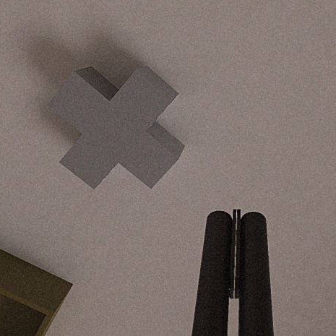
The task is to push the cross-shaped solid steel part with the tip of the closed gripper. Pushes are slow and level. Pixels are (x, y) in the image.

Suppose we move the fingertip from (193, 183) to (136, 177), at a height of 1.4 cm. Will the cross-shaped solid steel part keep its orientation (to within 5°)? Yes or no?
No
